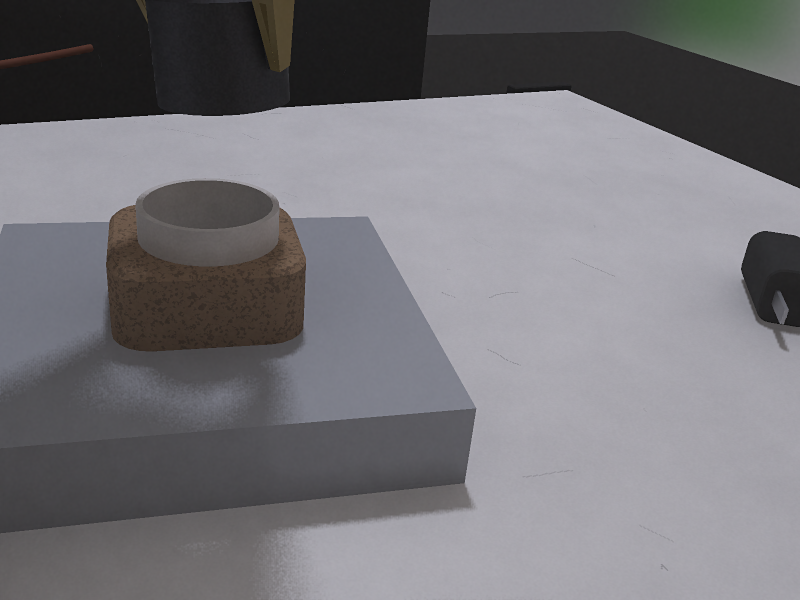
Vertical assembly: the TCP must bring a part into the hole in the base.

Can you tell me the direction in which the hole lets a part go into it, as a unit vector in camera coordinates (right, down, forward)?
[-0.09, 0.88, 0.47]

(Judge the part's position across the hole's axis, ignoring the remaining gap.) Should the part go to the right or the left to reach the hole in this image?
The left

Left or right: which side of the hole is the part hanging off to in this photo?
right

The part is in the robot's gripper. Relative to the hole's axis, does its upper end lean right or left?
left

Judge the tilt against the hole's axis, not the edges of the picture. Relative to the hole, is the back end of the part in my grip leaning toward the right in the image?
No

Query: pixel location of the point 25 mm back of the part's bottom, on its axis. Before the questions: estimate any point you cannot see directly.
(216, 7)

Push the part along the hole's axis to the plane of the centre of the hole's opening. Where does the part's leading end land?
(225, 196)

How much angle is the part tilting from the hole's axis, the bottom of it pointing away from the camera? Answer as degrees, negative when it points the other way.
-3

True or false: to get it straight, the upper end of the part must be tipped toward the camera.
True

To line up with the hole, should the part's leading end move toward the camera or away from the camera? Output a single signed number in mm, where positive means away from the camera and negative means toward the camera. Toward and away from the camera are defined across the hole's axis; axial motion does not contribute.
-5

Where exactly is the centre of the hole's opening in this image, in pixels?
(208, 203)

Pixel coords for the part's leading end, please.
(224, 100)

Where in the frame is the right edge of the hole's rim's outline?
(272, 203)

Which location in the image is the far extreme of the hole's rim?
(208, 180)

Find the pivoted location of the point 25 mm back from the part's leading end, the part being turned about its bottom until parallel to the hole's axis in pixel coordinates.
(223, 8)

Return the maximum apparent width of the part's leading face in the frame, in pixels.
132 px

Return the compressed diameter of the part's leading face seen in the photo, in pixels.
28 px

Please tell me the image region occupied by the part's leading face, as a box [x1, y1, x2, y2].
[157, 87, 290, 115]

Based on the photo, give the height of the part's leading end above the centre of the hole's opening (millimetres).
29 mm

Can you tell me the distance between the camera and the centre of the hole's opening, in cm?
25.8 cm
